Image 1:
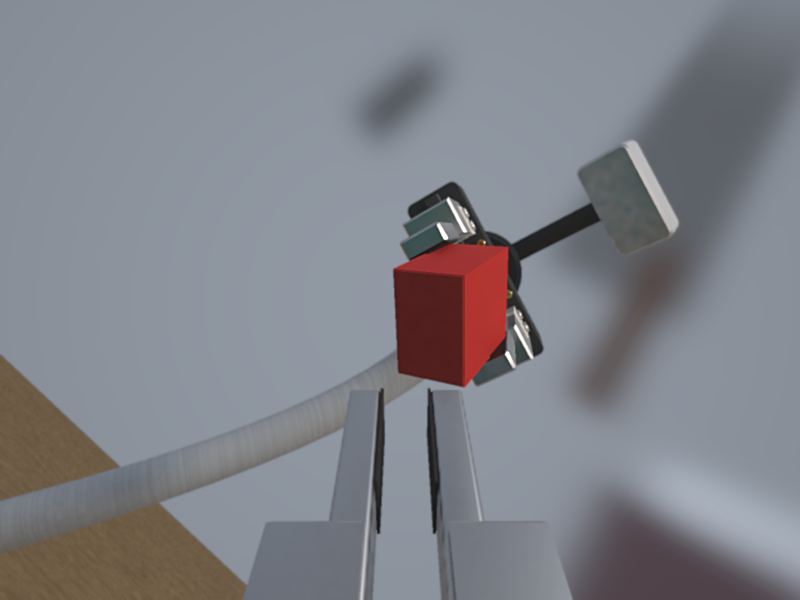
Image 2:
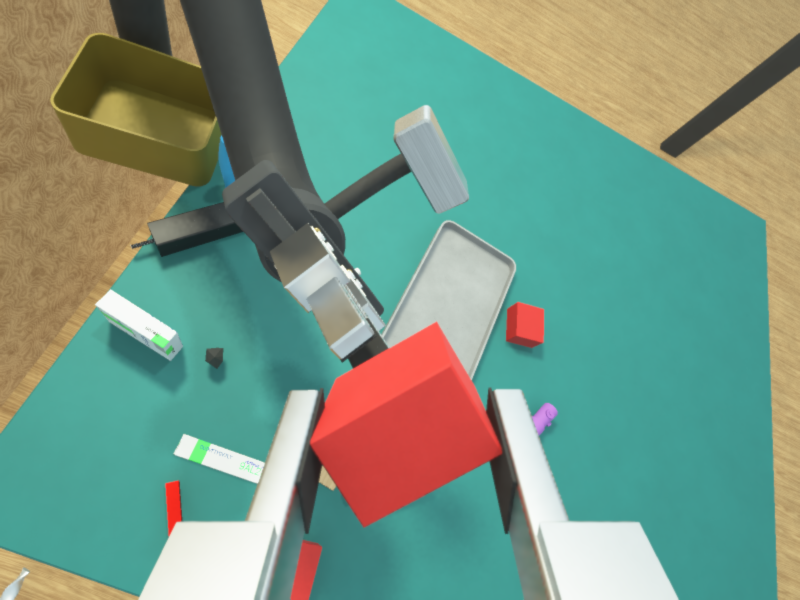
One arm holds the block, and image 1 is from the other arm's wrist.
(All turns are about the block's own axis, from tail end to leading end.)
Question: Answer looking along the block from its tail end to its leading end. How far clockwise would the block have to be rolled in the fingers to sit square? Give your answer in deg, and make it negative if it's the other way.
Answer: 30
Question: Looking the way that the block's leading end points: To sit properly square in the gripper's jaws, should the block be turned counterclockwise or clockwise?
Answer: Clockwise
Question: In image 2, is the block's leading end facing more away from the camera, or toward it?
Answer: Away
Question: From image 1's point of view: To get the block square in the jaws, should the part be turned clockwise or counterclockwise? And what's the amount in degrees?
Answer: Counterclockwise, 30°
